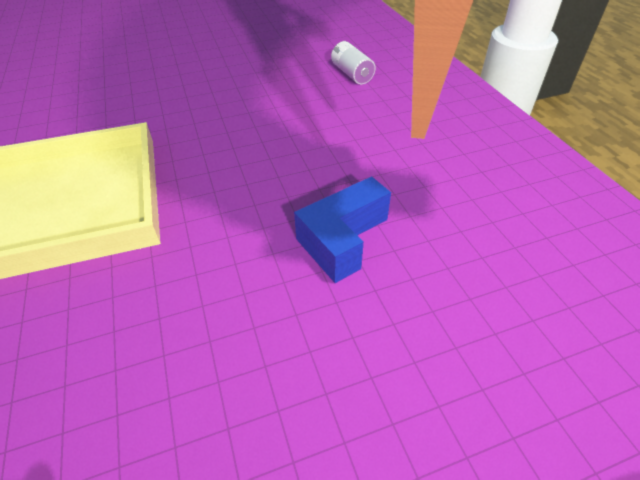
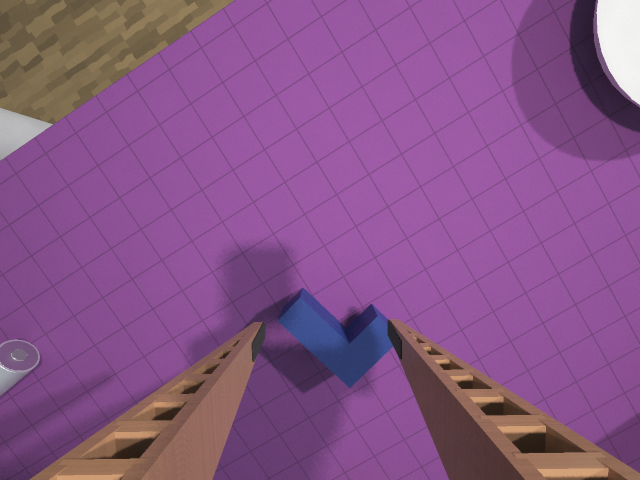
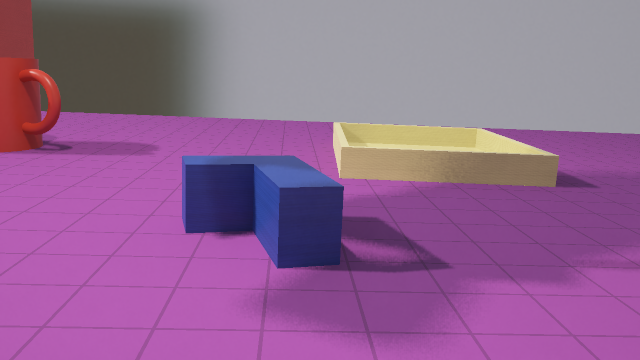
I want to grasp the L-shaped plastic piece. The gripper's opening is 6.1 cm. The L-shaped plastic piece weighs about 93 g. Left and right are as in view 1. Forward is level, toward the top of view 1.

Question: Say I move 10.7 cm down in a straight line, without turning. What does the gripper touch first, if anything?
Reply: Nothing
